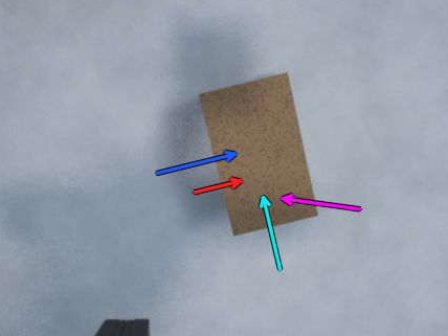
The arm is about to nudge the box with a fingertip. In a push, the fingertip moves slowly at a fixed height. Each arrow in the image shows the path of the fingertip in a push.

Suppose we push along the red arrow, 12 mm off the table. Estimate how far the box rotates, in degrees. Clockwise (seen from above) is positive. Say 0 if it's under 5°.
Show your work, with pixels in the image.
The push goes from [194, 192] to [240, 181].
In the image, it goes mostly right.
The center of mass is at [253, 150]. Projected to the push's height, it's at [250, 147].
The push's line passes below the center of mass.
Pushing right, below the center of mass, turns it counterclockwise.
Answer: -28
